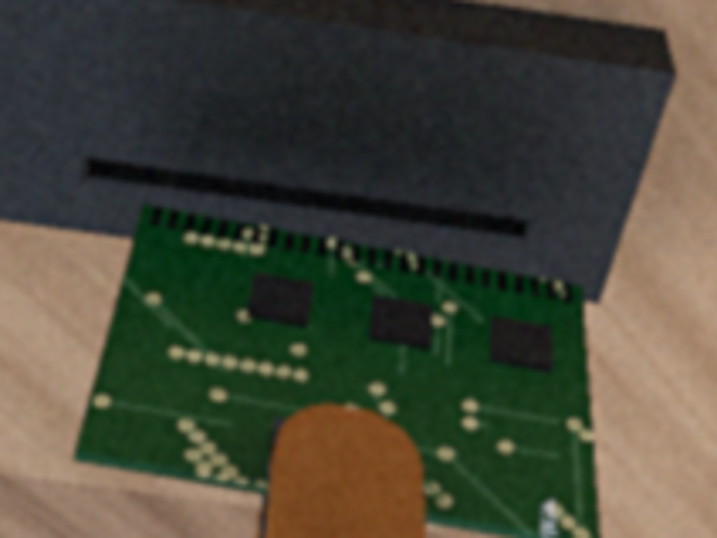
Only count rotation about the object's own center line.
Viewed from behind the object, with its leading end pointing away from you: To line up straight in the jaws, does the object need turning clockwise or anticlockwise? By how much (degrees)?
clockwise, 2°
